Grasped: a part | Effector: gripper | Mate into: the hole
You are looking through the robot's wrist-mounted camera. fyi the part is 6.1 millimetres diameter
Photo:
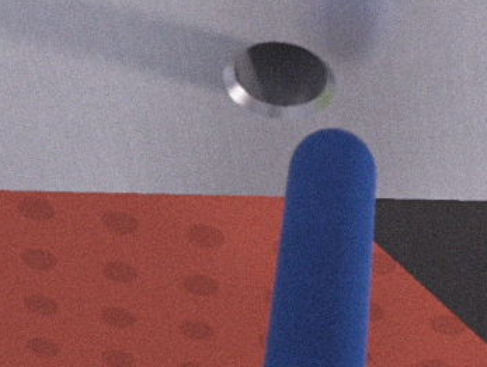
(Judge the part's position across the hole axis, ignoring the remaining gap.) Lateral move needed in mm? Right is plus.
-4.5 mm
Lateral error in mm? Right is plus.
4.5 mm
